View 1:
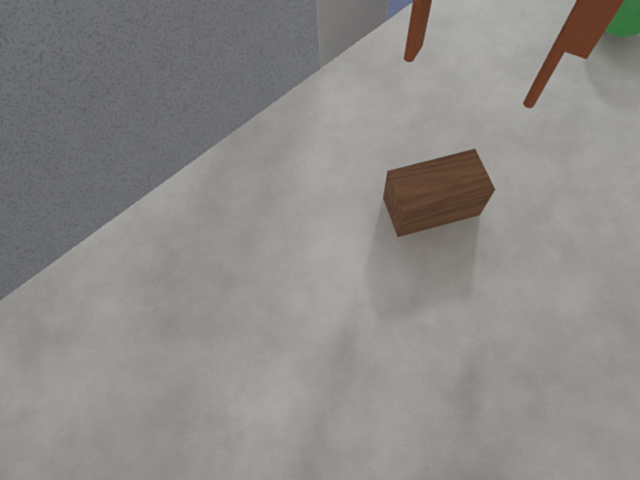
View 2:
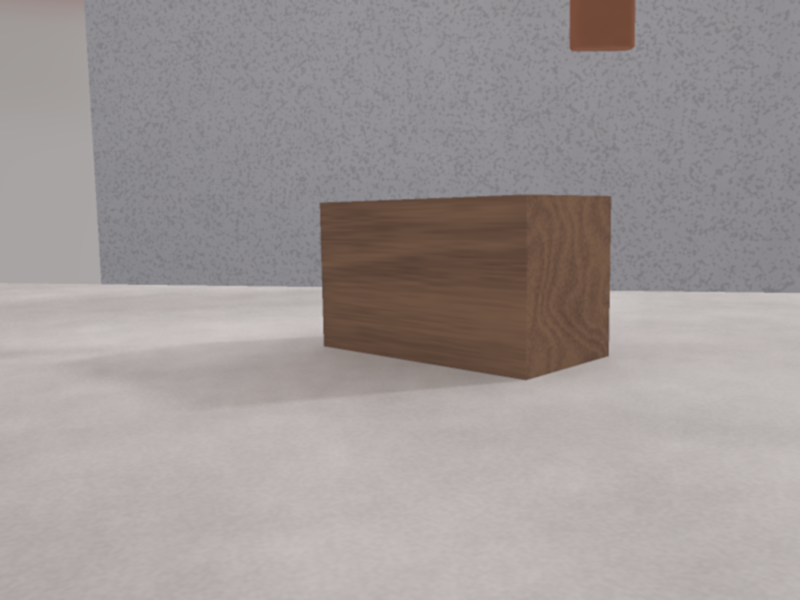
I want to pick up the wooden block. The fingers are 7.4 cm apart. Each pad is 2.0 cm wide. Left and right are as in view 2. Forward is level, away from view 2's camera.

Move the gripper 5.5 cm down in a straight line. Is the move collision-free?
Yes.
